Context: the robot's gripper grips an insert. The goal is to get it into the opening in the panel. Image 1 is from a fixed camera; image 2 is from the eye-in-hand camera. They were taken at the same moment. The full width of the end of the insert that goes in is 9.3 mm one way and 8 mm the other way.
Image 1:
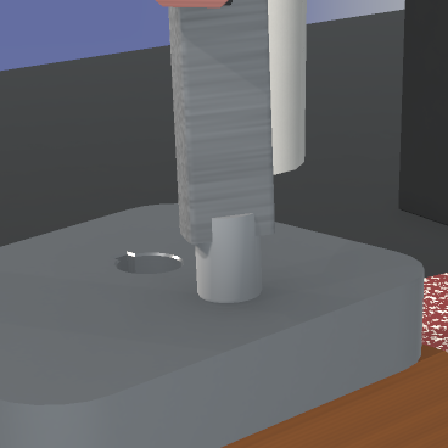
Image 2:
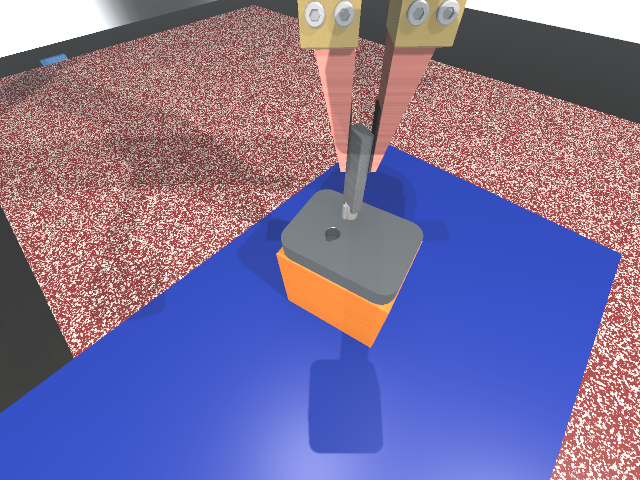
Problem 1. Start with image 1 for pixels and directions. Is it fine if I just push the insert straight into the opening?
No. Tilt the insert's tail end 2° to the right, pivoting on its bottom. Roll it 31° anticlockwise, as seen from its tail end. Shift the insert 10.3 mm to the left and 13.7 mm away from the viewer. Then push it straight in.
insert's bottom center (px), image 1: (229,293)
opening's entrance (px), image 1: (149,263)
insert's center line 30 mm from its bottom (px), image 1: (219,53)
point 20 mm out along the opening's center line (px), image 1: (145,115)
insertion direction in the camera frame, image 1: [0.05, 0.93, 0.36]
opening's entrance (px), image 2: (332,233)
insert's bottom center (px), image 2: (350,215)
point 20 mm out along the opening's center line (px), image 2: (333,209)
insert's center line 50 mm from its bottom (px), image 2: (360,141)
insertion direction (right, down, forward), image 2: [0.01, 0.59, 0.81]
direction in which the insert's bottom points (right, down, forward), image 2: [0.01, 0.56, 0.83]
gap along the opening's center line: 0.3 mm
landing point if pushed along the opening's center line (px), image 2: (350,215)
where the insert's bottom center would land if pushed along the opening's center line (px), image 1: (229,295)
